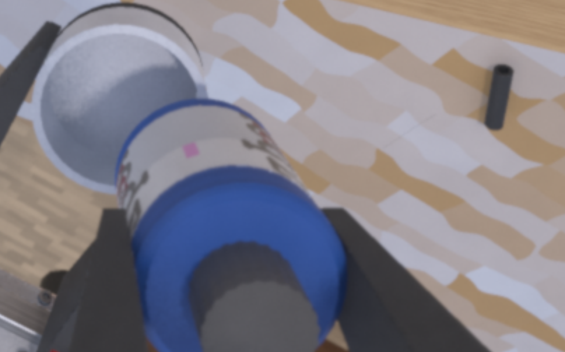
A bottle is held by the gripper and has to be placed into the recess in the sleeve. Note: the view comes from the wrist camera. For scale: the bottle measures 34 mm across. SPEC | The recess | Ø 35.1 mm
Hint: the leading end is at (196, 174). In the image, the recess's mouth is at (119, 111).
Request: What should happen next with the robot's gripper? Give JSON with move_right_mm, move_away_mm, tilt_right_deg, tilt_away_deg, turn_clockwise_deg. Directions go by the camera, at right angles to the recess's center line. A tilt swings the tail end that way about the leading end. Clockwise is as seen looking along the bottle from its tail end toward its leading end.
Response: {"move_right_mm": -16.2, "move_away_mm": -9.0, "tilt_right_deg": -6, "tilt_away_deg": 0, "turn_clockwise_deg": 0}
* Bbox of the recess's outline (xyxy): [40, 33, 200, 185]
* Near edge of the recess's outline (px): (119, 33)
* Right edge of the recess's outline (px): (200, 112)
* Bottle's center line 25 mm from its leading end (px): (218, 229)
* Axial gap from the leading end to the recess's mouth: 12.7 mm
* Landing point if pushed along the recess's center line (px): (194, 151)
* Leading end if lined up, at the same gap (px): (117, 131)
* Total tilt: 6°
